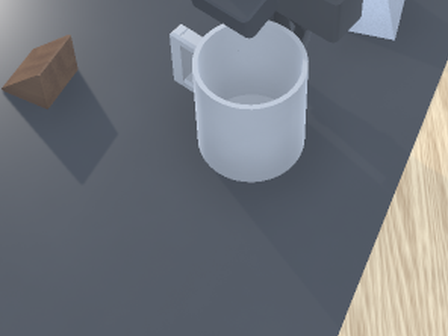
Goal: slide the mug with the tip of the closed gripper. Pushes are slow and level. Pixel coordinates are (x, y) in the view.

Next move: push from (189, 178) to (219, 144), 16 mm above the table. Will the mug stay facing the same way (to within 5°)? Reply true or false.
true
